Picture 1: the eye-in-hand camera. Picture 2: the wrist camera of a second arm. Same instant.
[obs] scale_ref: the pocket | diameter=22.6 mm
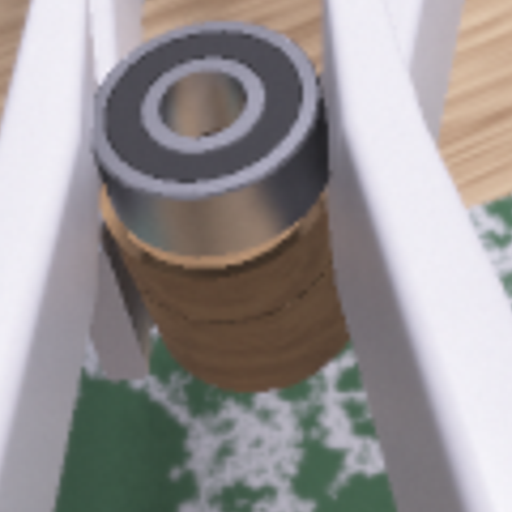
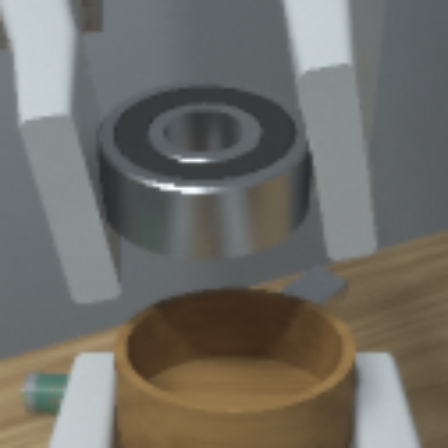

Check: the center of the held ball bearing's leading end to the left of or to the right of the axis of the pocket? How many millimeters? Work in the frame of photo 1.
0.6 mm right

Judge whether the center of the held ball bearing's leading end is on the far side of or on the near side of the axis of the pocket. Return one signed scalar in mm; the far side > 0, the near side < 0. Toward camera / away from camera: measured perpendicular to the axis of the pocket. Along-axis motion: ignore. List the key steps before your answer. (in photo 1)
Photo 1: leading end at (219, 162), pocket at (215, 168)
Photo 2: leading end at (206, 198), pocket at (234, 344)
Let g be the gap along the axis, d the offset away from photo 1's camera, and s the offset to the right in photo 1
s ≈ 0.6 mm
In photo 1 it looks 0.4 mm out along the axis: 0.55 g + 0.84 d = 0.4
In photo 2 it looks 15.4 mm out along the axis: 0.86 g - 0.49 d - 0.15 s = 15.4
Solving: g = 13.3 mm, d = -8.2 mm
So: -8.2

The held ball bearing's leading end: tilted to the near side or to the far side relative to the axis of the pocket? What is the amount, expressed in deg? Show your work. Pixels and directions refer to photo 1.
If it were straight, the held ball bearing would be seen about 33° from end-on
It's seen about 42° from end-on
Its back end leans 42 - 33 = 9° to the far side, so its leading end points to the near side
So: 9 deg to the near side
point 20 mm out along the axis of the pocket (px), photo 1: (175, 58)
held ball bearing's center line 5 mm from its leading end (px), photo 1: (209, 127)
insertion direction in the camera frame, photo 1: [0.19, 0.66, 0.73]
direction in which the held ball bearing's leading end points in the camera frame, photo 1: [0.18, 0.77, 0.61]
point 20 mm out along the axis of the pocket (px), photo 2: (234, 168)
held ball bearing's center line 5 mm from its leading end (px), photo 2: (205, 158)
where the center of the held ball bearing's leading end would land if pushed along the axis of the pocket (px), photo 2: (207, 308)
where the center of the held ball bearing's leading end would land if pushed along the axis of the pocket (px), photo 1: (243, 232)
